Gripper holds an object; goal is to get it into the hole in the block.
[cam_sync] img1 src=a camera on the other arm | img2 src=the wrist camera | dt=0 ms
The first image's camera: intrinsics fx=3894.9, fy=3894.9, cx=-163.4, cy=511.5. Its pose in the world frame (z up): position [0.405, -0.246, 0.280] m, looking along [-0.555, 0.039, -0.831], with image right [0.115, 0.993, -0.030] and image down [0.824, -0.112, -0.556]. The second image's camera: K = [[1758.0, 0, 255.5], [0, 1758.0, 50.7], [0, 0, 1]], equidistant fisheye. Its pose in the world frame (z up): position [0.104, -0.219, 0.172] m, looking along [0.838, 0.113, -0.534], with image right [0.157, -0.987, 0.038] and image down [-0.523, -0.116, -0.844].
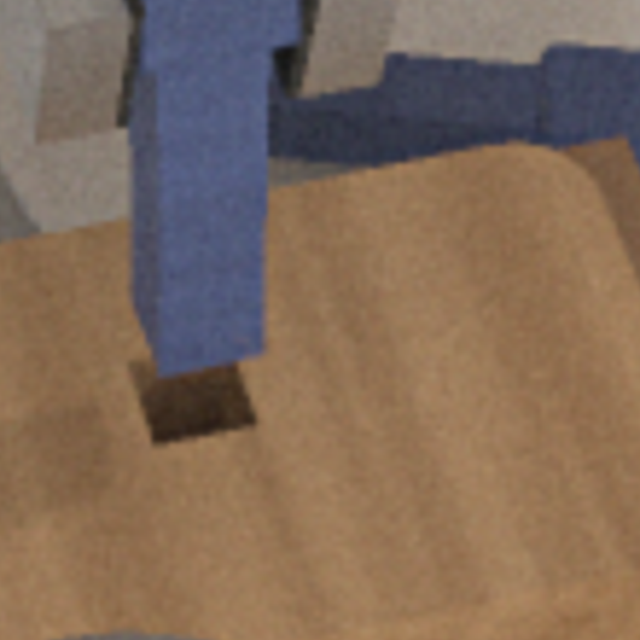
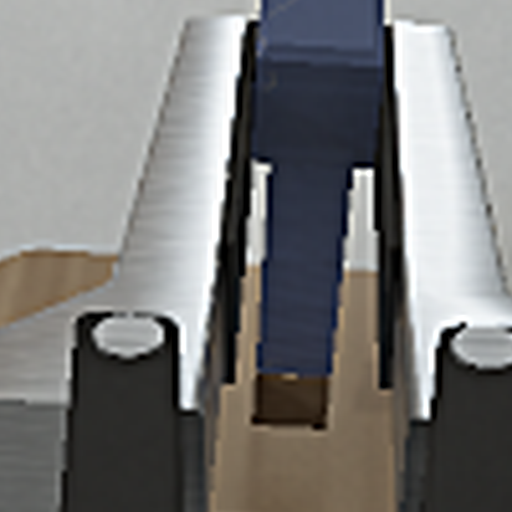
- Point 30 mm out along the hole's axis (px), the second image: [307, 173]
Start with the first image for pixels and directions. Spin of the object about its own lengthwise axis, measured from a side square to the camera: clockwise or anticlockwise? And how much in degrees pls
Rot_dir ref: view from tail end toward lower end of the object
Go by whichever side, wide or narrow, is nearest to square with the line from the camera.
16° anticlockwise
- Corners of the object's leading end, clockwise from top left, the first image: [131, 305], [233, 284], [263, 357], [160, 378]
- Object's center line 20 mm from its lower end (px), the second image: [306, 211]
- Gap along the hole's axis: 8 mm
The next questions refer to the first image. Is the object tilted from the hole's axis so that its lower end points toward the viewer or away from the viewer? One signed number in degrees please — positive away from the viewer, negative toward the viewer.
-7
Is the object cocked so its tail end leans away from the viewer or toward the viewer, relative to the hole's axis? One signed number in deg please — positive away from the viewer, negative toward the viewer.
7
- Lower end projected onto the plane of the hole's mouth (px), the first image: [192, 393]
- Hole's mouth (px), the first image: [192, 393]
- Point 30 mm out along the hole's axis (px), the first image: [212, 137]
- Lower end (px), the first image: [197, 331]
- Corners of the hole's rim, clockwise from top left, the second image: [255, 373], [329, 377], [328, 429], [251, 425]
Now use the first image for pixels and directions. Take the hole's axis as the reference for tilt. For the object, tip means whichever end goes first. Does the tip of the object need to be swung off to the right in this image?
No.
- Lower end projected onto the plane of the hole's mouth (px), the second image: [291, 401]
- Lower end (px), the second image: [294, 346]
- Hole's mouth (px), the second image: [291, 401]
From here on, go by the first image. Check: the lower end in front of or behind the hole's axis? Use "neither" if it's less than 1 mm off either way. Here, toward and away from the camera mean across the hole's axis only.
neither
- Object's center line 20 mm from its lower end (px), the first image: [197, 129]
